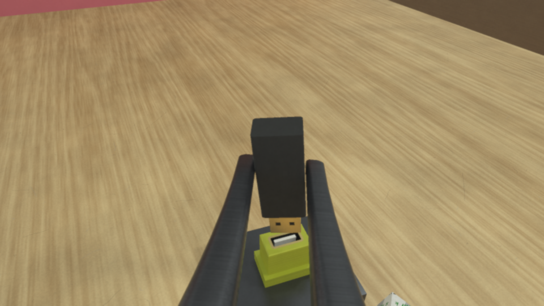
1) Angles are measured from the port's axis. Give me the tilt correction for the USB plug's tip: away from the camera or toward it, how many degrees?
Toward the camera, 2°
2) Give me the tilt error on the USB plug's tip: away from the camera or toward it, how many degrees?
Away from the camera, 2°
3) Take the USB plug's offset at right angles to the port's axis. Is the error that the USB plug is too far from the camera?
No
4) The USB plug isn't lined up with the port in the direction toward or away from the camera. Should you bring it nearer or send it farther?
Farther
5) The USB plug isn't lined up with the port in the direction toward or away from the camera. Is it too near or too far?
Too near
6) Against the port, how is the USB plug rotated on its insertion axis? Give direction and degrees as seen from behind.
Clockwise 22°
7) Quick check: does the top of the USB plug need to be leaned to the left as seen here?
No.
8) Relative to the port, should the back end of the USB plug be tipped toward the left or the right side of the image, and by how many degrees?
Toward the right side, 5 degrees
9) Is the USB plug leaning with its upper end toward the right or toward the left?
Its upper end is leaning toward the left.
